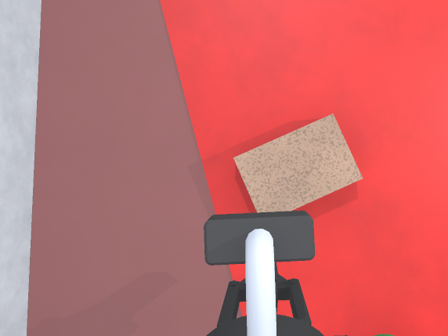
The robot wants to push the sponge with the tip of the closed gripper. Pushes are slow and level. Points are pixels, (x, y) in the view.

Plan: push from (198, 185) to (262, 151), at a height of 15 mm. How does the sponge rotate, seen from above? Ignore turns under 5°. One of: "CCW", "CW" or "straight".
CW
